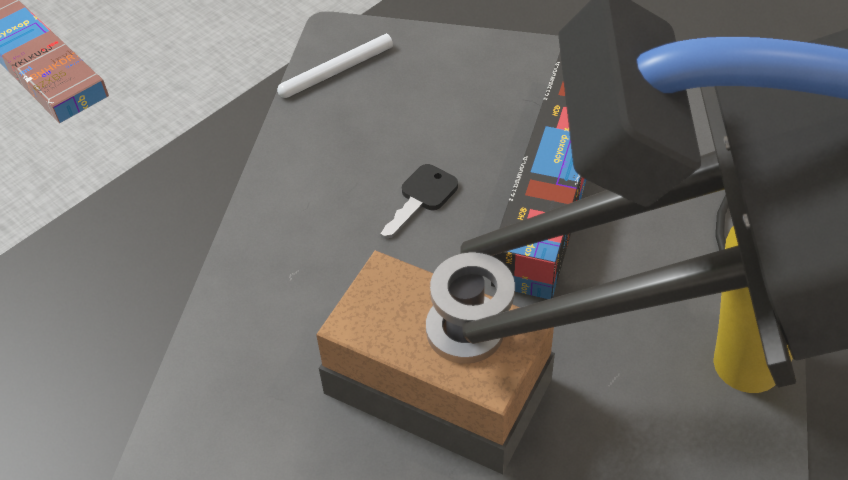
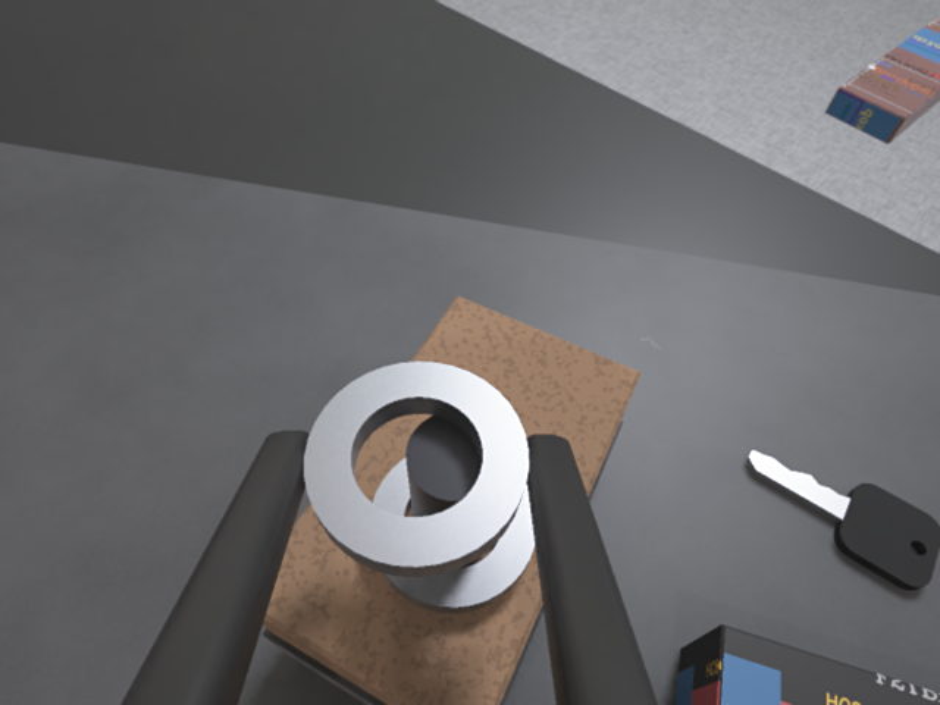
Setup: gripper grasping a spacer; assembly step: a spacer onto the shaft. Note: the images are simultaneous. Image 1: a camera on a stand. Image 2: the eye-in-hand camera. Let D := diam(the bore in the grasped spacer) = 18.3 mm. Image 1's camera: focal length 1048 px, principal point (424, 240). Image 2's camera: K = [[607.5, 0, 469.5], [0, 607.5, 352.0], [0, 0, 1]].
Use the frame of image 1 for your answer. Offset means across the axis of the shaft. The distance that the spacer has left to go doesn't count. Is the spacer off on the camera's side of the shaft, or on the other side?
the camera's side

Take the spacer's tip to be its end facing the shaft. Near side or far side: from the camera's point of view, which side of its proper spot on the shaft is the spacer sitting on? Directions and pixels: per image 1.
Near side

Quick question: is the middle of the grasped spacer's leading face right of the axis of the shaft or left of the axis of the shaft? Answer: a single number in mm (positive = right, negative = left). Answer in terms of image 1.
+2.7

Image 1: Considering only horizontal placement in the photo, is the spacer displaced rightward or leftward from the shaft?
It's displaced rightward.
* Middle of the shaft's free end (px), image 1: (464, 282)
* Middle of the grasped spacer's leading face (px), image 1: (472, 293)
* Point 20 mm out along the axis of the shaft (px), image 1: (464, 249)
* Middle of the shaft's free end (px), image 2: (455, 453)
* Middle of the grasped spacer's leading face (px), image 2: (418, 468)
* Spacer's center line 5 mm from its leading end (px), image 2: (417, 453)
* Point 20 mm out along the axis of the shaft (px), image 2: (457, 379)
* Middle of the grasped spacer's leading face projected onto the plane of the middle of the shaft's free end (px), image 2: (418, 469)
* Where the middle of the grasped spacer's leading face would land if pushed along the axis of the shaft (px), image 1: (472, 294)
